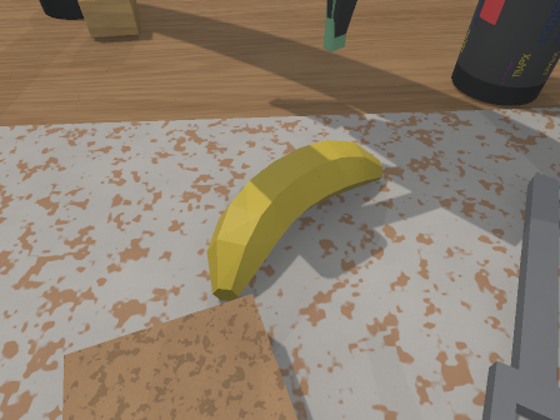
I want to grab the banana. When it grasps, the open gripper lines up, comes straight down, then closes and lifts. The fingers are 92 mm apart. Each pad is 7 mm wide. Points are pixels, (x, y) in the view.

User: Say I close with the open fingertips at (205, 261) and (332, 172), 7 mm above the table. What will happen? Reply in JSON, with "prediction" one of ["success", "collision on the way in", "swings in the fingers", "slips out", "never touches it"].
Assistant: {"prediction": "collision on the way in"}
